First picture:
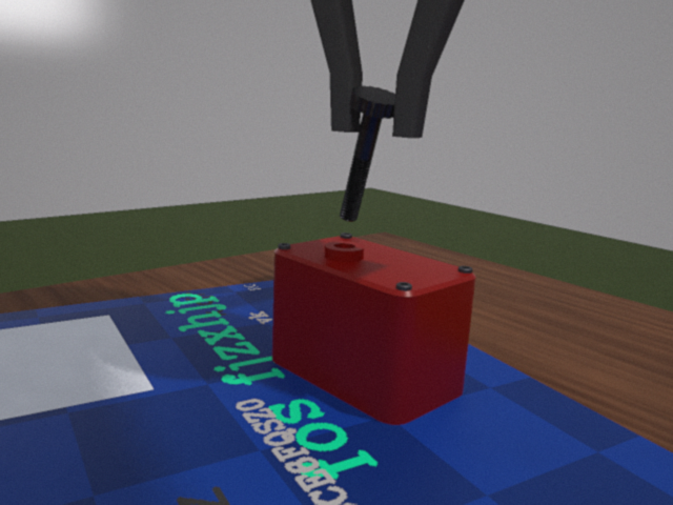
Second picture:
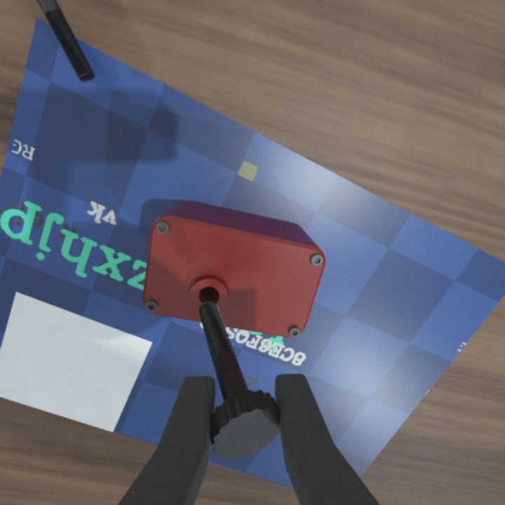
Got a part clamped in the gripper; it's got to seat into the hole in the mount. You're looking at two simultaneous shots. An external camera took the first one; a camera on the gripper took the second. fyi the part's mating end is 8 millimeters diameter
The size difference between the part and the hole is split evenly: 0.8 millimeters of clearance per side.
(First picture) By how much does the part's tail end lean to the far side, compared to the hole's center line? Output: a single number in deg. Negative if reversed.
-18

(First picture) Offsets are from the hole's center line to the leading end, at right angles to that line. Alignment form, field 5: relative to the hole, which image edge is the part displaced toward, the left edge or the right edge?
Right edge

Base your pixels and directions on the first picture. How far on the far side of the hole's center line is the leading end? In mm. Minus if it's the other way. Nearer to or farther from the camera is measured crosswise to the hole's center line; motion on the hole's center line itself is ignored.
0
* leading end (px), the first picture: (348, 217)
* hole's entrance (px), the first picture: (344, 245)
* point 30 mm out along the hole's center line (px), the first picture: (348, 175)
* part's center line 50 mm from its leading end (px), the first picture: (375, 104)
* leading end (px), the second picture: (207, 308)
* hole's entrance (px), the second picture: (209, 296)
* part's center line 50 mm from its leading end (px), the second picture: (244, 421)
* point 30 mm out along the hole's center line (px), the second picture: (199, 333)
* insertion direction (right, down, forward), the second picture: [-0.03, -0.30, 0.95]
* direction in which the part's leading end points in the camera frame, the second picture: [-0.32, -0.44, 0.84]
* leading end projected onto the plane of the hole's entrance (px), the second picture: (210, 295)
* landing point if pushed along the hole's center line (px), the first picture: (346, 246)
